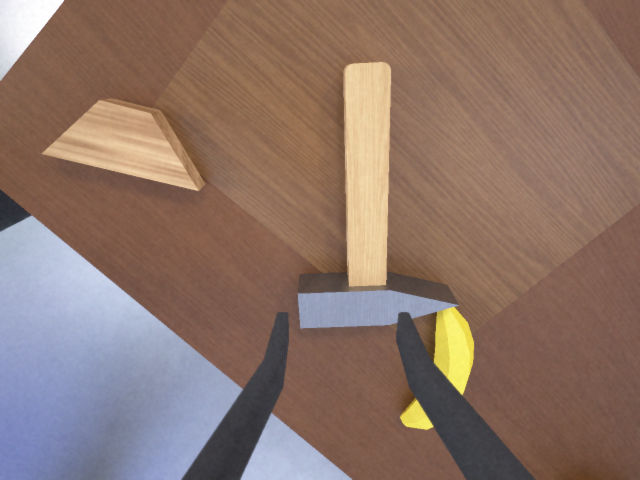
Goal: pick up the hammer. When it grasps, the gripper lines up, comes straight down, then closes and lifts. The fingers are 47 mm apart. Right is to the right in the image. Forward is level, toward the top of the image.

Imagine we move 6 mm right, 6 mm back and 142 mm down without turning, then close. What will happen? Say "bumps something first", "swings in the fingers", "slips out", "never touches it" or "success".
bumps something first
